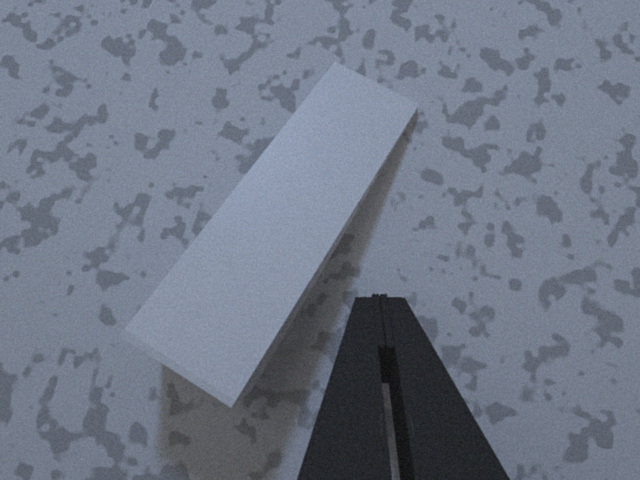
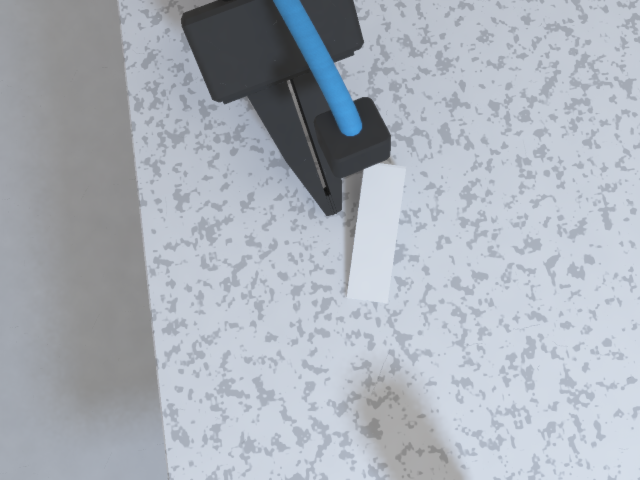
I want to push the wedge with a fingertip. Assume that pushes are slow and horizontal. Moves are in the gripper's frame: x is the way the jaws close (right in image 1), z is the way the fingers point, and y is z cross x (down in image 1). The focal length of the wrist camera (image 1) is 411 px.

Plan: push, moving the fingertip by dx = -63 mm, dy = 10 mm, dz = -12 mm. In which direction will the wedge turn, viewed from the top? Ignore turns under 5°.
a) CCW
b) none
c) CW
c

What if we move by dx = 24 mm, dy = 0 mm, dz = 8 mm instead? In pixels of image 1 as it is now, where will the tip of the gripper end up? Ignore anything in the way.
(447, 294)
